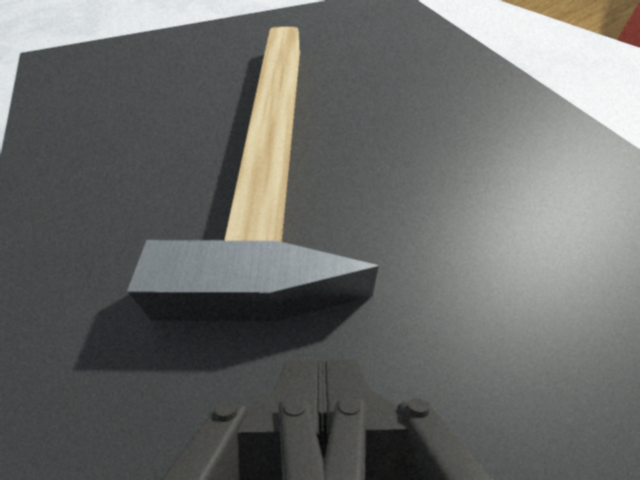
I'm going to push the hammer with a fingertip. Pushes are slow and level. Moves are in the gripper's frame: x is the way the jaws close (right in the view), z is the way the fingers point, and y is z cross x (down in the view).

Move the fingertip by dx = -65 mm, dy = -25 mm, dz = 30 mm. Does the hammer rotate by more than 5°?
Yes
